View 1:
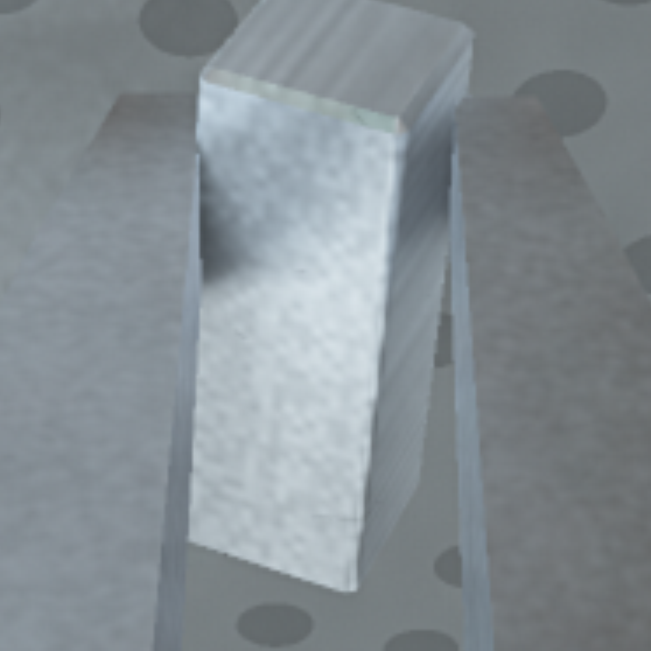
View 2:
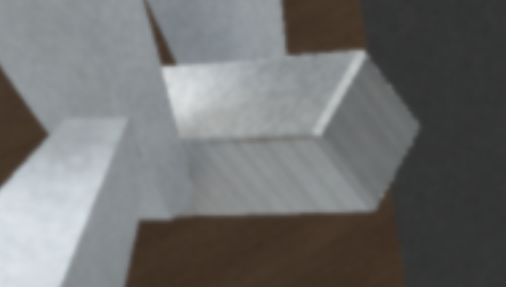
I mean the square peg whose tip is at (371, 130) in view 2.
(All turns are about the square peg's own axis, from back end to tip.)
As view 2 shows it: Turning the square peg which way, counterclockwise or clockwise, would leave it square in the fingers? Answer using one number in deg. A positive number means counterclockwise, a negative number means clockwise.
-21
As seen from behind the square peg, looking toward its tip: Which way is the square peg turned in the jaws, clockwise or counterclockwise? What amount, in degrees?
clockwise, 21 degrees
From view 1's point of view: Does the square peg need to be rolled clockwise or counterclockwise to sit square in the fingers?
counterclockwise
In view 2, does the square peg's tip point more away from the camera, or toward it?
toward
